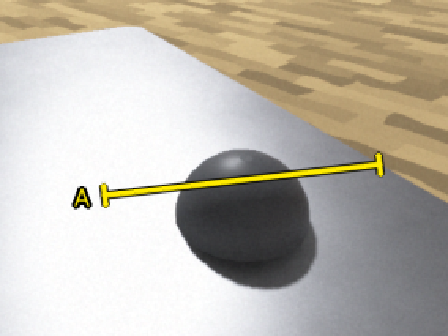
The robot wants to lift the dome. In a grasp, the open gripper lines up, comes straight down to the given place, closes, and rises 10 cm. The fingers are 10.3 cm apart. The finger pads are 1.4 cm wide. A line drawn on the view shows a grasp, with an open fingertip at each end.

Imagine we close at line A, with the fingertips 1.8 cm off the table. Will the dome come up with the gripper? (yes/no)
no
